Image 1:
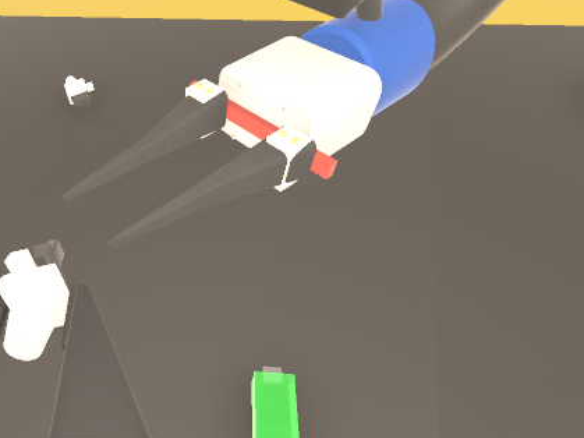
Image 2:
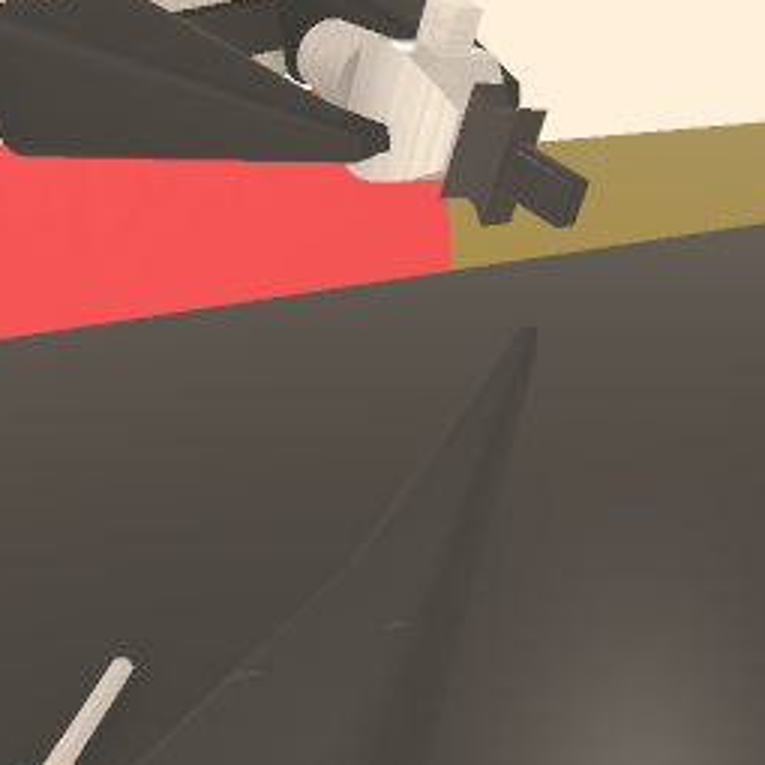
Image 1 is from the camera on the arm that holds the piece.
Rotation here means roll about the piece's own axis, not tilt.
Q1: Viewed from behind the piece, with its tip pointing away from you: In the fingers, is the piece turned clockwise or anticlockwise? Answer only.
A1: Anticlockwise

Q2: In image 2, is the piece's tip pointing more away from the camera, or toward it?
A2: Toward
